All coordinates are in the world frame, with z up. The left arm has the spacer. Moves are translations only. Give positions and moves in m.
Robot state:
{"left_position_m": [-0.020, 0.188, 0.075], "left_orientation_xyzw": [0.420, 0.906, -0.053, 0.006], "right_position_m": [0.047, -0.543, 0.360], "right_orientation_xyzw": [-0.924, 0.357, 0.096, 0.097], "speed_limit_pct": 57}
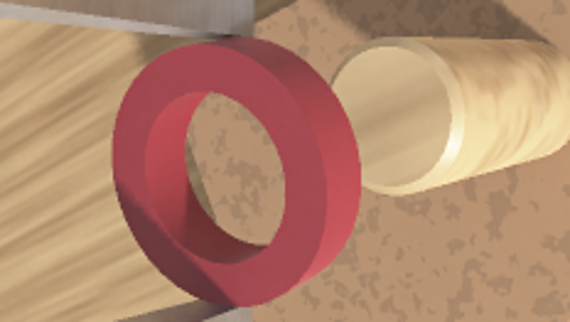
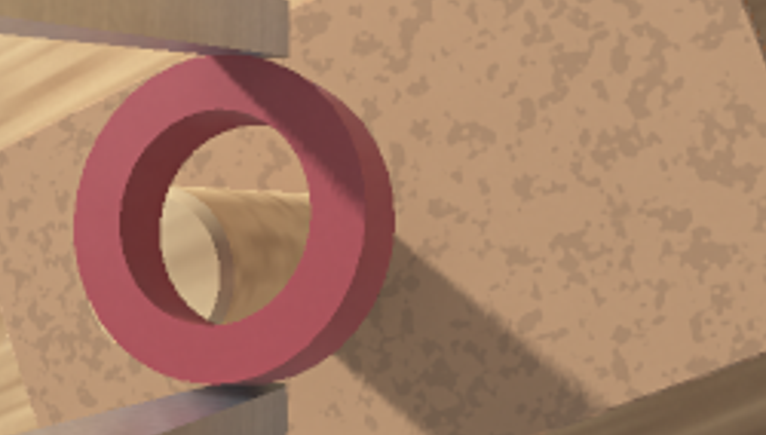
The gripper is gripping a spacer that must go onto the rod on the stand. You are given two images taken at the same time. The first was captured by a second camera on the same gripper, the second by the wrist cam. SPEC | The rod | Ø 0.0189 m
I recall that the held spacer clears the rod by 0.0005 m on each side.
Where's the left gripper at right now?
[-0.020, 0.188, 0.075]
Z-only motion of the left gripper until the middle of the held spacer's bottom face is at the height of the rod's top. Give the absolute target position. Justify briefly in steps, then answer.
Now at [-0.020, 0.188, 0.075]
Move by [0.000, 0.000, -0.007]
x: -0.020 + 0.000 = -0.020
y: 0.188 + 0.000 = 0.188
z: 0.075 - 0.007 = 0.068
Answer: [-0.020, 0.188, 0.068]
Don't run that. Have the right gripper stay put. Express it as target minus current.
[0.000, 0.000, 0.000]
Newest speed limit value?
57%
